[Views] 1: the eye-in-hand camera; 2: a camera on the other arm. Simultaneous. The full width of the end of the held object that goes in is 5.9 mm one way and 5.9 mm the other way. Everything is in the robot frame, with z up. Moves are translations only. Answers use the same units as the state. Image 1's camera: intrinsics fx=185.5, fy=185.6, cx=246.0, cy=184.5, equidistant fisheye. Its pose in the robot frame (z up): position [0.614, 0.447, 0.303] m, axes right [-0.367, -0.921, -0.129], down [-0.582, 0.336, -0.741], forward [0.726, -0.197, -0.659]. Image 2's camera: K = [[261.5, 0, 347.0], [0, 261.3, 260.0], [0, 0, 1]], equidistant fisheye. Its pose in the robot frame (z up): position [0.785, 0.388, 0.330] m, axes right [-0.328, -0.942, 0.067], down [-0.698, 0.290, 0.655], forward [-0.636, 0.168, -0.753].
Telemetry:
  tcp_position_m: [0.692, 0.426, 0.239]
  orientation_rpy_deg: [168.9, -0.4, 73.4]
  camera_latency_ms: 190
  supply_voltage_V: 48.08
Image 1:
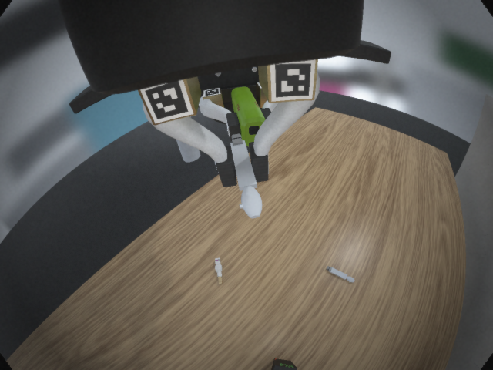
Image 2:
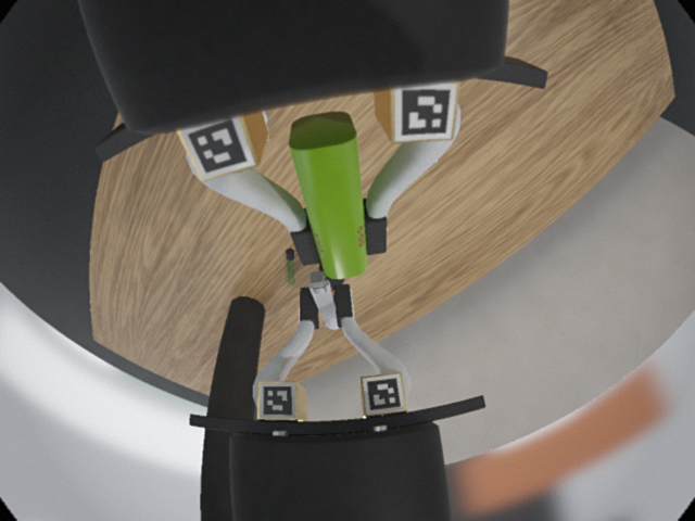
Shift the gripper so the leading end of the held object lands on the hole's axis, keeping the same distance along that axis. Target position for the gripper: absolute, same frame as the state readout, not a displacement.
[0.689, 0.414, 0.238]
